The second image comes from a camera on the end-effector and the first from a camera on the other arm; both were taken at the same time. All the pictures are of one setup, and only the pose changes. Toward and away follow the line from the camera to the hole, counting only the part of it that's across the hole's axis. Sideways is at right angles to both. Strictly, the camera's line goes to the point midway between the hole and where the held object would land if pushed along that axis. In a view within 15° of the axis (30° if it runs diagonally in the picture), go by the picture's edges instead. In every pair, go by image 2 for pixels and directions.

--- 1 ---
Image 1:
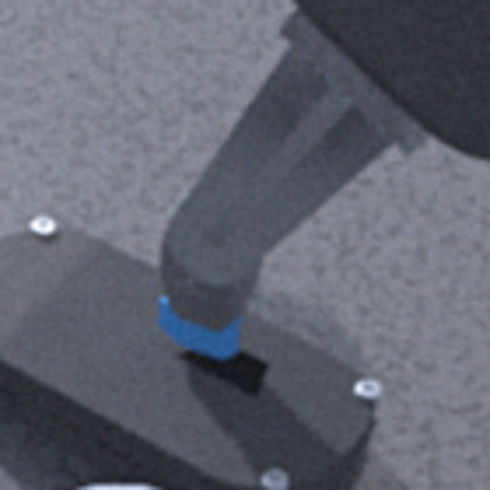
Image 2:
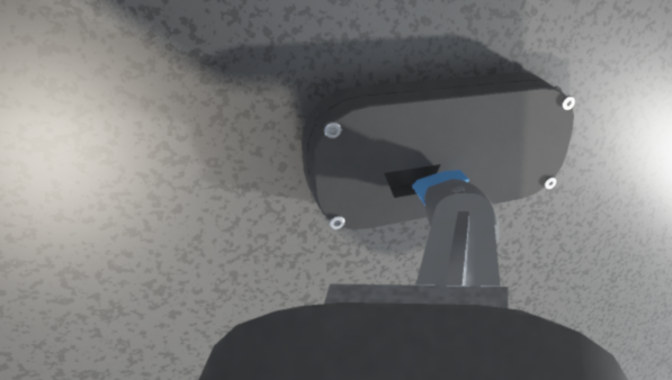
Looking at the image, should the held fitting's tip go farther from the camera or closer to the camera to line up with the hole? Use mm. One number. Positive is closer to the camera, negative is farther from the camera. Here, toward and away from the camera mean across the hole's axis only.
3.5
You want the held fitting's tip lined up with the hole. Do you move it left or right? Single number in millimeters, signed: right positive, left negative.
-4.7
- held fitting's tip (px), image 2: (431, 181)
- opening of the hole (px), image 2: (412, 181)
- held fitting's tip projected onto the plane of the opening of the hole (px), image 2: (429, 179)

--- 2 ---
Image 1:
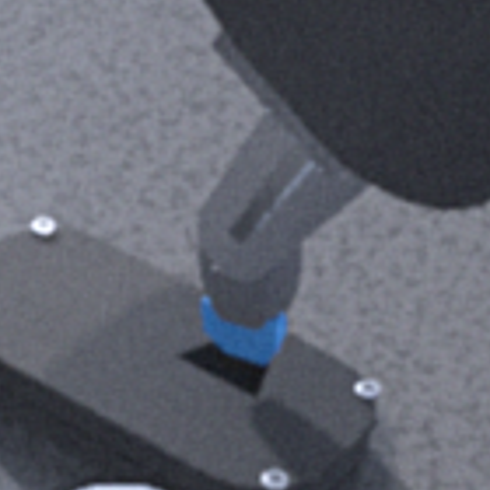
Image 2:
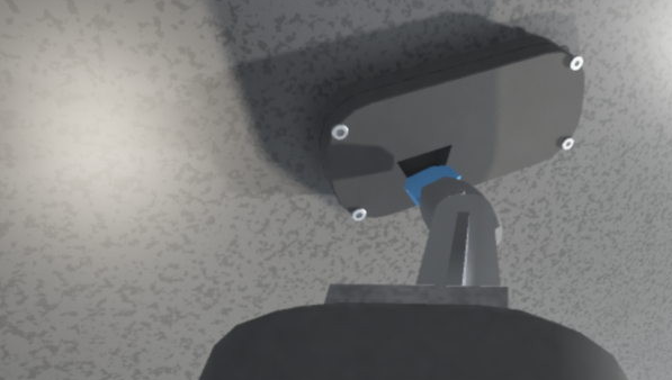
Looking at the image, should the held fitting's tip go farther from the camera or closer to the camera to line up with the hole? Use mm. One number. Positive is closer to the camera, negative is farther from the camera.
-2.2
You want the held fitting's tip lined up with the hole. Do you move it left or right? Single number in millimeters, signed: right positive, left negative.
3.9
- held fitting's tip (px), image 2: (419, 178)
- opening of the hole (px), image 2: (426, 165)
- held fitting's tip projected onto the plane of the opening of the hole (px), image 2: (412, 169)

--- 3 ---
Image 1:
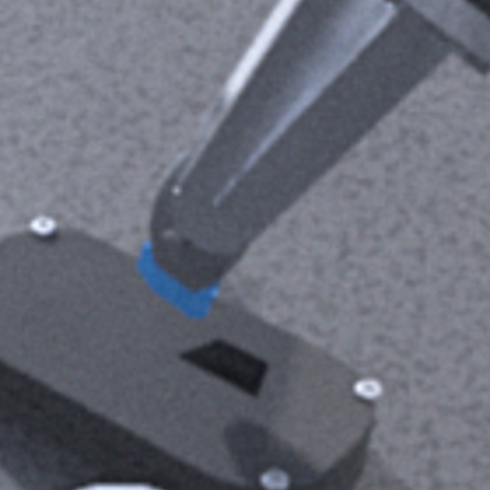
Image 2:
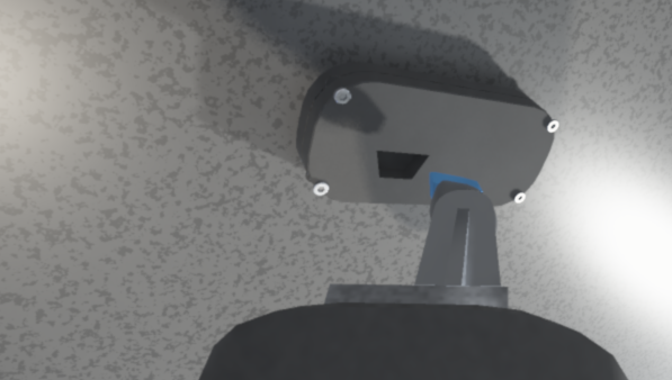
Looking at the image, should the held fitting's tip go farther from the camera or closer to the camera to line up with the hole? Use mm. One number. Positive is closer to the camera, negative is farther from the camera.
6.9
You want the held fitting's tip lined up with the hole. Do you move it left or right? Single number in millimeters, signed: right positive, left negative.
-8.8
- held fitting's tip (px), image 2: (446, 180)
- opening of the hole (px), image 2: (399, 165)
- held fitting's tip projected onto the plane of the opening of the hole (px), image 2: (432, 162)

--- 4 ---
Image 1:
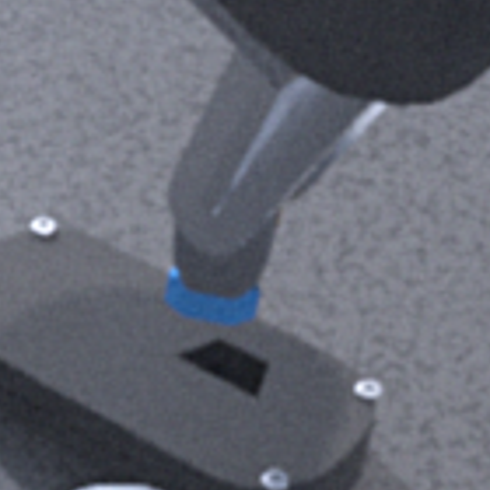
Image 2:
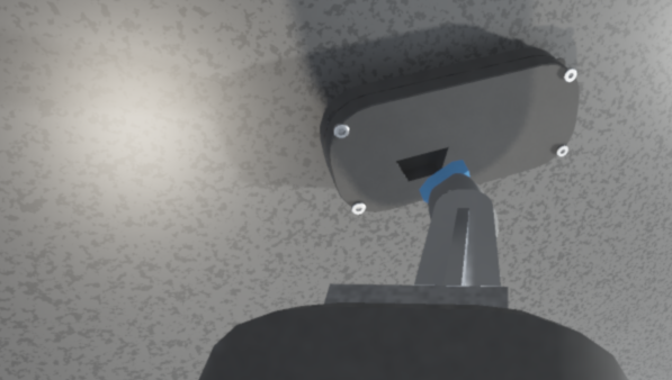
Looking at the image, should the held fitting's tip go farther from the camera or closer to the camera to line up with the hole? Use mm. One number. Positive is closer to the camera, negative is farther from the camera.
-4.4
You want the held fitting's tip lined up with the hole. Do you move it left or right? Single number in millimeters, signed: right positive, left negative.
-3.8
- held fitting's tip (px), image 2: (443, 174)
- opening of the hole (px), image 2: (423, 165)
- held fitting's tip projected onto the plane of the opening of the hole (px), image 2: (427, 150)

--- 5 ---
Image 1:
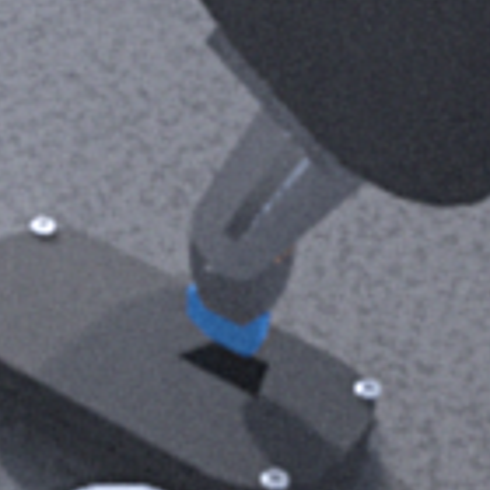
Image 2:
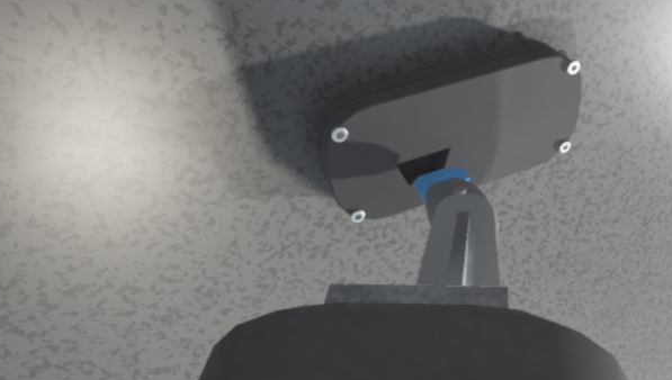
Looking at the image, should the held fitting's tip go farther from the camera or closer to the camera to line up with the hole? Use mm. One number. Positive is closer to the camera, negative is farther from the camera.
0.0
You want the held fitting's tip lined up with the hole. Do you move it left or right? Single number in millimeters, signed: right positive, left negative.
0.0
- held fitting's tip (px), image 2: (432, 178)
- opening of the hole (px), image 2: (424, 168)
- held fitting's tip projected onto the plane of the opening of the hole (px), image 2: (424, 168)
